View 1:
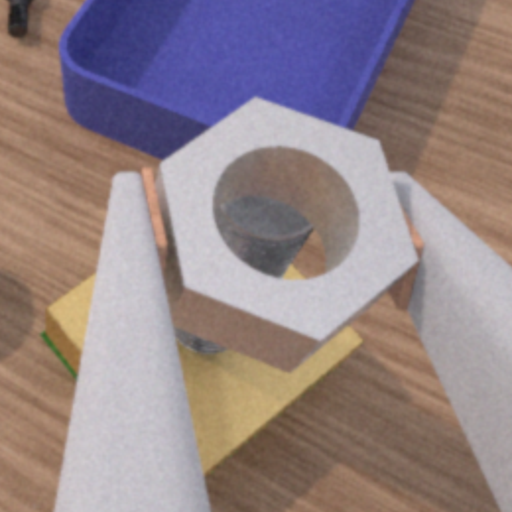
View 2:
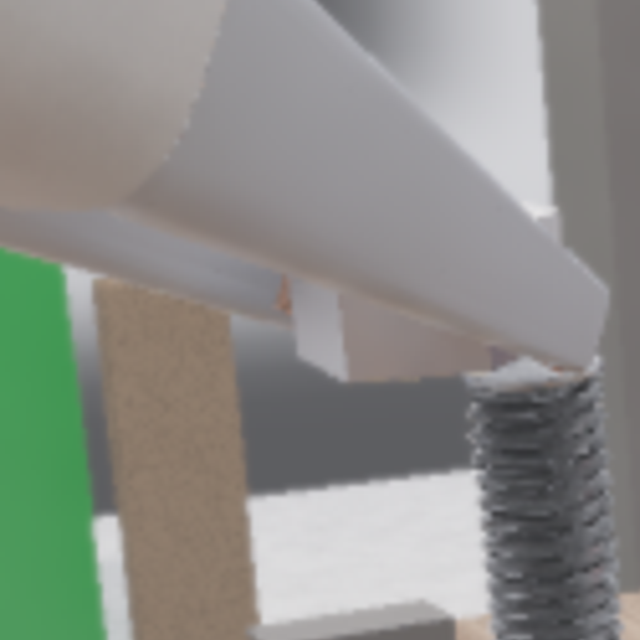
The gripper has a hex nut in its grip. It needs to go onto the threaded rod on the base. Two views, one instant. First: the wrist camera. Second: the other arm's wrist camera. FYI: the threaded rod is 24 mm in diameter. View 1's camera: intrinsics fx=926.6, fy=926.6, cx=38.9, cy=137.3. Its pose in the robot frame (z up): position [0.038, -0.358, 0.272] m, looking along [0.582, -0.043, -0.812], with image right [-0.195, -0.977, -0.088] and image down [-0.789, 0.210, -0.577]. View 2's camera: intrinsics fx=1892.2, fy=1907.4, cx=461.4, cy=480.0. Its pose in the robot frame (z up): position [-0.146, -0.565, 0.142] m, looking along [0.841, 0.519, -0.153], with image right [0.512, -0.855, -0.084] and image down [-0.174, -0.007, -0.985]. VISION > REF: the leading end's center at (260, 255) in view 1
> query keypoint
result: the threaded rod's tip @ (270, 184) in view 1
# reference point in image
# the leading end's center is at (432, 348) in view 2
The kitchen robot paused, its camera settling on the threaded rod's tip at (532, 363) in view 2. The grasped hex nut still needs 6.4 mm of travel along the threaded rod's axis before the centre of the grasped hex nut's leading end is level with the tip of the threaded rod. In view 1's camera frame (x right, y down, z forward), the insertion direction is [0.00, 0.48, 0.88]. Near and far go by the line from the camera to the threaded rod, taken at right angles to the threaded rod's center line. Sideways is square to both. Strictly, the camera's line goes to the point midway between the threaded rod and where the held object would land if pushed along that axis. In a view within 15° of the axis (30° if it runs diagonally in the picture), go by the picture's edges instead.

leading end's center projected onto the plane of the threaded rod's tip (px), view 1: (253, 267)
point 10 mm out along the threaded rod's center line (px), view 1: (282, 162)
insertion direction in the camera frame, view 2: [0.10, 0.95, 0.30]
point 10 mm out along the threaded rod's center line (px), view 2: (526, 304)
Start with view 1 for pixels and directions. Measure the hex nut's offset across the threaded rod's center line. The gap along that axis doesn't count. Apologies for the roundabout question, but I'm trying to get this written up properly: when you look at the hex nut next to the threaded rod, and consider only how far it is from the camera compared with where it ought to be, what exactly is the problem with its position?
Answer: It's too close to the camera
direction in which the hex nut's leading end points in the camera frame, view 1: [0.00, 0.48, 0.88]
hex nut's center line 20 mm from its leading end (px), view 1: (285, 211)
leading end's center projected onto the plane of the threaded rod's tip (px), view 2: (436, 386)
